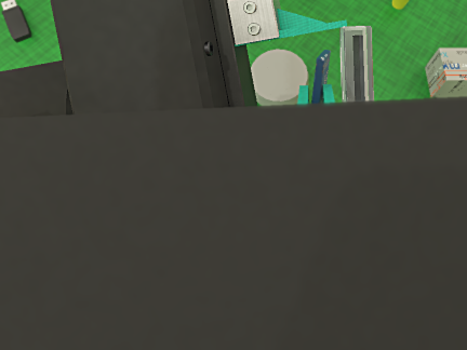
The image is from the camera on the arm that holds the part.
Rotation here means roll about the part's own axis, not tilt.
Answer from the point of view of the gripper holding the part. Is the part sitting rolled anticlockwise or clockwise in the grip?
Clockwise
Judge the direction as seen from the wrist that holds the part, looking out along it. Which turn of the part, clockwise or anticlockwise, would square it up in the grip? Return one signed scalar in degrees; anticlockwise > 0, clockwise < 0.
9
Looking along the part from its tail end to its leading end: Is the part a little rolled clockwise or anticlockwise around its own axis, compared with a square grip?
Clockwise
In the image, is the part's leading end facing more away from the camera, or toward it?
Away
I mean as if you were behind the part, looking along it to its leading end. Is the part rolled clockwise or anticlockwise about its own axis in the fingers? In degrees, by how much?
9 degrees clockwise
